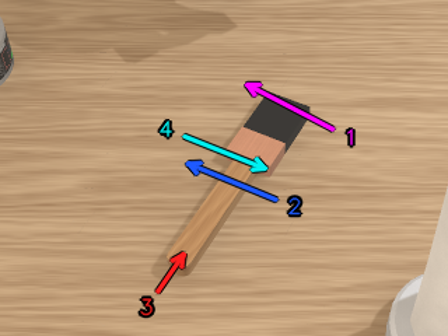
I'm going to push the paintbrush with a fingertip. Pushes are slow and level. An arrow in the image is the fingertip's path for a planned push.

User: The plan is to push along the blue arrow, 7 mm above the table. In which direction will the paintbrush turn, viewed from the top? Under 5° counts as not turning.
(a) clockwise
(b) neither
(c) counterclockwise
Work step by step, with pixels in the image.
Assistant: The push goes from (275, 199) to (188, 163).
In the image, it goes mostly left.
The center of mass is at (245, 167).
The push's line passes below the center of mass.
Pushing left, below the center of mass, turns it clockwise.
Answer: a
